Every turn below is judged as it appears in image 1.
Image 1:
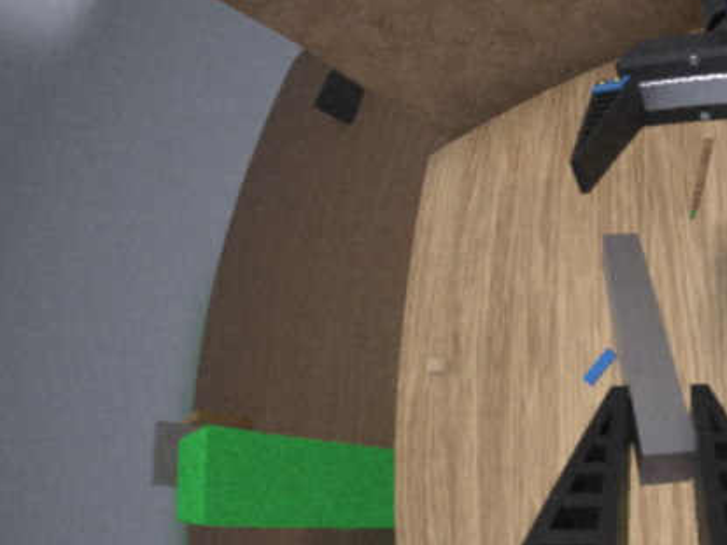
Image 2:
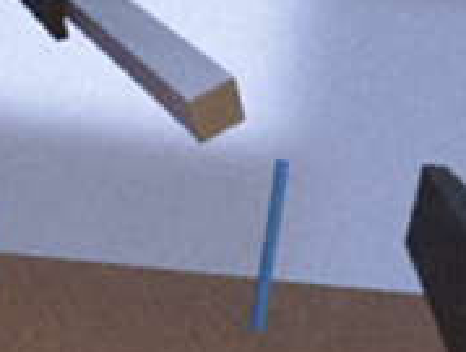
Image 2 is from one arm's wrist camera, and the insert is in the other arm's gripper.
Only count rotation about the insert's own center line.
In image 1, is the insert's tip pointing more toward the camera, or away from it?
Away
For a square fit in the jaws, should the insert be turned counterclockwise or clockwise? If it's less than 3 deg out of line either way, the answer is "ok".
Counterclockwise
